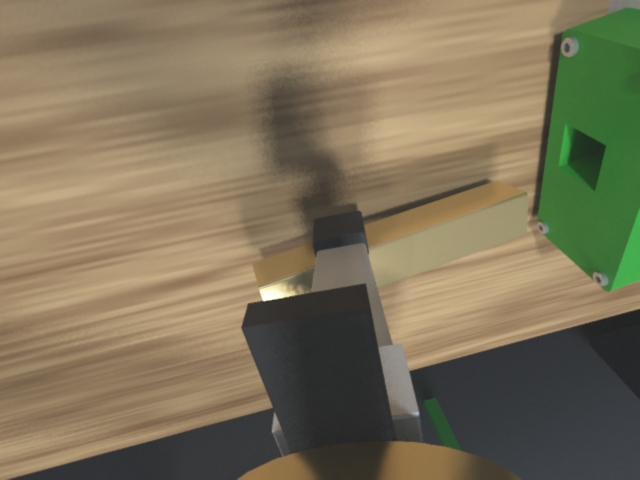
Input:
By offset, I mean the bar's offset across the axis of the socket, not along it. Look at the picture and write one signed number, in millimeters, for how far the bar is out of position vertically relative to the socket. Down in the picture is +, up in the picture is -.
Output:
+9.6 mm
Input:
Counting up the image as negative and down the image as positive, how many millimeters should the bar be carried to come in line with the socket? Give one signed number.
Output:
-9.6 mm
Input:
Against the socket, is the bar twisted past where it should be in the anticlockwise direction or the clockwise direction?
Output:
anticlockwise
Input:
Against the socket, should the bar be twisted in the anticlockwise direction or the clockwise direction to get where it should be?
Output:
clockwise
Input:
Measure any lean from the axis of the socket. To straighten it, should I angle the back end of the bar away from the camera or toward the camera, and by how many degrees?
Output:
Away from the camera, 9 degrees
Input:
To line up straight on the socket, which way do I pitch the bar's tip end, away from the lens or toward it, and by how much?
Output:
Toward the lens, 9°
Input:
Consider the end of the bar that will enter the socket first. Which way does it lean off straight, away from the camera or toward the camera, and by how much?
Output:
Away from the camera, 9°
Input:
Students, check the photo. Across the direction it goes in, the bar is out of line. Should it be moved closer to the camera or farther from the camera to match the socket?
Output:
Closer
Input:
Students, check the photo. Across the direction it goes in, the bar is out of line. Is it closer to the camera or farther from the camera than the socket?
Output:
Farther
